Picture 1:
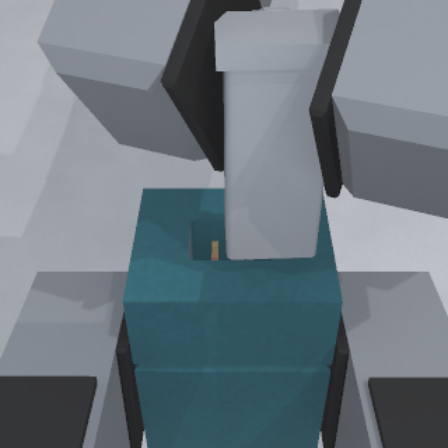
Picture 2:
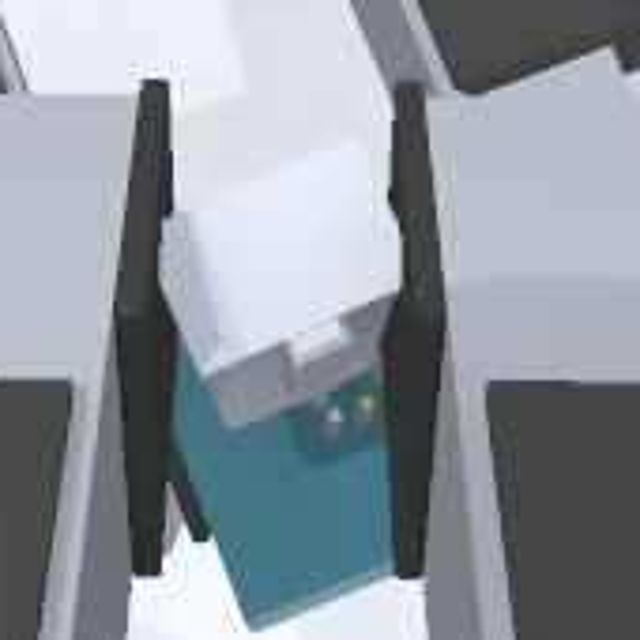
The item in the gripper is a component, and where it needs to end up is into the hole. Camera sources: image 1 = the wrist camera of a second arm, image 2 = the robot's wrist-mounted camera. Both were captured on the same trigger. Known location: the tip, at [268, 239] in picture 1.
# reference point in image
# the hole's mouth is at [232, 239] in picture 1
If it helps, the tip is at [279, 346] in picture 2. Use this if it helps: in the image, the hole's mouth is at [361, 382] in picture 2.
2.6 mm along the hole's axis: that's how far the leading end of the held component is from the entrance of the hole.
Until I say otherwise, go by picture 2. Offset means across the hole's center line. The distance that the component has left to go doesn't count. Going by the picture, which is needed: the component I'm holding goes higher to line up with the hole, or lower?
lower

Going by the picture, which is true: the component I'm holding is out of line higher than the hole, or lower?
higher

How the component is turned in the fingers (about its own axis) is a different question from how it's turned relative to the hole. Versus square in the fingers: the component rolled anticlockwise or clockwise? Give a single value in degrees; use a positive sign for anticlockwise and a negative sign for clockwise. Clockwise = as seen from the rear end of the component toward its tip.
25

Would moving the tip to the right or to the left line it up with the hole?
Right

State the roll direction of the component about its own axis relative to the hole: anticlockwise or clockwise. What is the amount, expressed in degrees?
Anticlockwise, 3°

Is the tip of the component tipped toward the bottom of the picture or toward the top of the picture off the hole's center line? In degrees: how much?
0°
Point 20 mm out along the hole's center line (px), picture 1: [232, 66]
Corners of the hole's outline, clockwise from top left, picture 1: [190, 219], [274, 219], [277, 260], [187, 260]
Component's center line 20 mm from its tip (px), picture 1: [278, 54]
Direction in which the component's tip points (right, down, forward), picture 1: [0.01, 0.73, 0.68]
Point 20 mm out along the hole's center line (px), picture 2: [382, 312]
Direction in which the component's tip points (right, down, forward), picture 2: [-0.01, 0.33, 0.94]
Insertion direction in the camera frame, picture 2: [-0.01, 0.33, 0.94]
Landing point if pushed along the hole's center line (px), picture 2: [279, 354]
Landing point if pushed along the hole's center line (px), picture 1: [267, 258]
